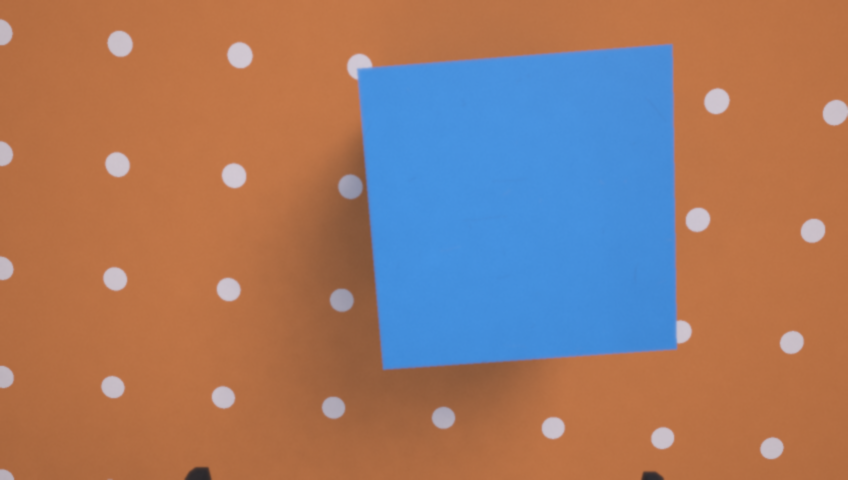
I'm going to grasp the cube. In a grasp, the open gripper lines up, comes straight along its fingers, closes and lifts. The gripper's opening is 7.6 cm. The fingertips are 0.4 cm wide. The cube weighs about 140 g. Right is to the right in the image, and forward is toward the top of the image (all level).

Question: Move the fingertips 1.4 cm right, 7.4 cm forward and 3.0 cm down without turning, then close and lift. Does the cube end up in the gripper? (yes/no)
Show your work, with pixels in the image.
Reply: Open fingertips: [313, 69] and [671, 72]
Their height above the table: 3.0 cm
Way in: clear.
The fingers overlap it by 2.6 cm from their tips.
Width at the pads: 5.4 cm
Once gripped, the pads press on it head-on.
Weight: about 140 g
Center of mass: [501, 203]
The pads can hold that.
Answer: yes

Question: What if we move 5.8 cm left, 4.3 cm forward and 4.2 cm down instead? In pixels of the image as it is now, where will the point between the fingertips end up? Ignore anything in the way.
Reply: [187, 211]
